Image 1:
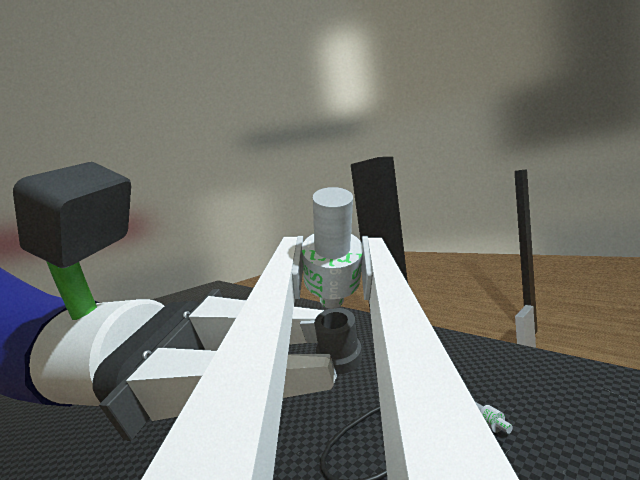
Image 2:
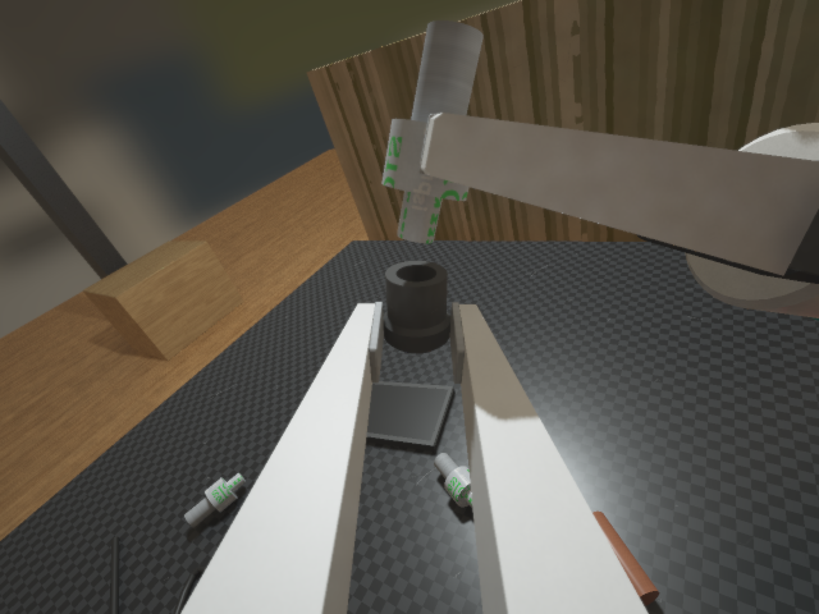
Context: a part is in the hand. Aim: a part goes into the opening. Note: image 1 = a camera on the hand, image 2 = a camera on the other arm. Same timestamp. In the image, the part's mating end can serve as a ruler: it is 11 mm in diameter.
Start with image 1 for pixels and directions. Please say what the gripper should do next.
Tilt the part's back end 6 degrees to the left and 14 degrees away from the viewer, pivoting on its tip. Then slide it straight in.
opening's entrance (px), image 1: [334, 320]
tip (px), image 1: [331, 299]
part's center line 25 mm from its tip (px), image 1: [332, 257]
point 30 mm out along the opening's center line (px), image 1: [326, 263]
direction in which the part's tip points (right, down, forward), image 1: [0.02, 0.80, 0.60]
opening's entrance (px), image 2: [416, 272]
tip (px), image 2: [414, 238]
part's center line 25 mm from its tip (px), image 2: [432, 149]
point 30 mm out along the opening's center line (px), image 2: [415, 172]
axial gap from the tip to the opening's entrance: 11.1 mm
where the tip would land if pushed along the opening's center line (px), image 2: [415, 272]
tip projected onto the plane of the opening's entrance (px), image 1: [334, 319]
